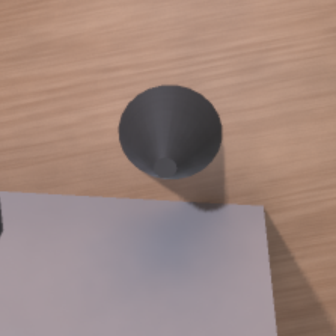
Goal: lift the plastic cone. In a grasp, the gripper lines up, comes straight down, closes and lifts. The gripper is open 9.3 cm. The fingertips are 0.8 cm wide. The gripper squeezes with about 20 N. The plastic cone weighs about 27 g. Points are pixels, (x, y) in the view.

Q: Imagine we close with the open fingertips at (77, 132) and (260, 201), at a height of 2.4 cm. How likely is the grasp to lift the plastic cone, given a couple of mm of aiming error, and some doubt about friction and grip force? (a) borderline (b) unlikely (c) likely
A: a
